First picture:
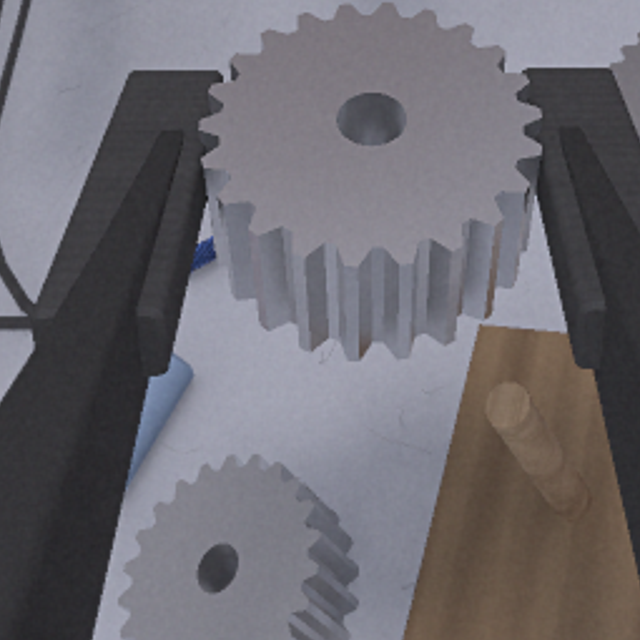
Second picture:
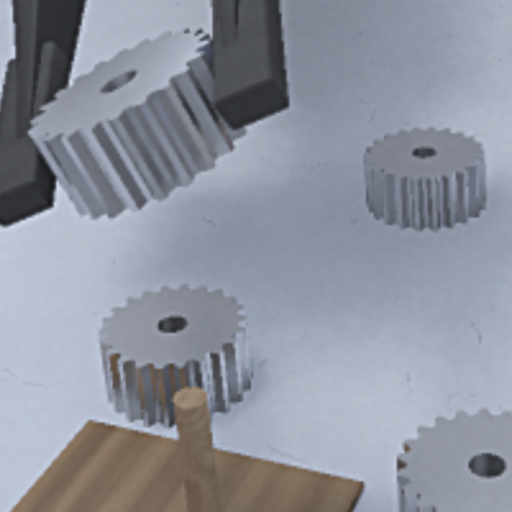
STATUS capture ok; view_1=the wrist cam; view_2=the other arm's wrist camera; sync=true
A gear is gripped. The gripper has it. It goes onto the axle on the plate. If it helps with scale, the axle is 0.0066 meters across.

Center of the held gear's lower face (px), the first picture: [372, 215]
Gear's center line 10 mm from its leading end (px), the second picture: [135, 111]
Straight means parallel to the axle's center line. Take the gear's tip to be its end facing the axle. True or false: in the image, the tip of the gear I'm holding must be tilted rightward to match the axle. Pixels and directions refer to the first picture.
True
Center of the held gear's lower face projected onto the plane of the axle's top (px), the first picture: [505, 410]
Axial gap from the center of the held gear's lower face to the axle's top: 50.1 mm
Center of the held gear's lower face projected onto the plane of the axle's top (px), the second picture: [192, 394]
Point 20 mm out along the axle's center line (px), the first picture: [461, 336]
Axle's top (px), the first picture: [507, 404]
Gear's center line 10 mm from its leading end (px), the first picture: [371, 158]
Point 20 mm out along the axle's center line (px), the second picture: [178, 306]
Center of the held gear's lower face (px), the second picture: [163, 158]
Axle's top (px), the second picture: [190, 397]
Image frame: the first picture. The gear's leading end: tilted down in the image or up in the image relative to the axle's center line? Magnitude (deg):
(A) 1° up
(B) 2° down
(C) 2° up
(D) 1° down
B
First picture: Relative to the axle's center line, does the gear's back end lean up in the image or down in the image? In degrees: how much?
Up, 2°
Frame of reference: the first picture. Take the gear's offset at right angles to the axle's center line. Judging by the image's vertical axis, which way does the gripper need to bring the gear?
Up
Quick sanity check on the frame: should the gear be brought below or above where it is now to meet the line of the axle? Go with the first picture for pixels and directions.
Above
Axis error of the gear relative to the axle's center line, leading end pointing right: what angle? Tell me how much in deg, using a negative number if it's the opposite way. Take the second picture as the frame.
22
